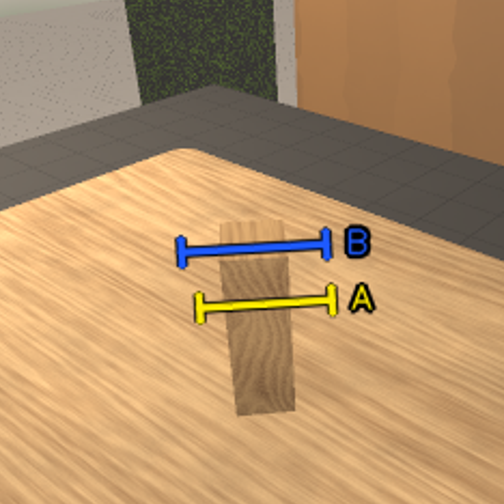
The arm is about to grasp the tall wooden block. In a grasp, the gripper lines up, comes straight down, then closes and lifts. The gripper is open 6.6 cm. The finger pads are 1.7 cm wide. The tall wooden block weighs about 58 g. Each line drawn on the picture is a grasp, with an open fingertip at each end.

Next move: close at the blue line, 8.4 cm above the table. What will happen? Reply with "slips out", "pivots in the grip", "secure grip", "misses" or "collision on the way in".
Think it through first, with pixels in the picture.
Open fingertips: (181, 252) and (326, 244)
Way in: clear.
The fingers overlap it by 0.6 cm from their tips.
Width at the pads: 2.9 cm
Once gripped, the pads press on it head-on.
Weight: about 58 g
Center of mass: (259, 320), 0.2 cm horizontally from the middle of where it's gripped
The pads can hold that.
Answer: secure grip
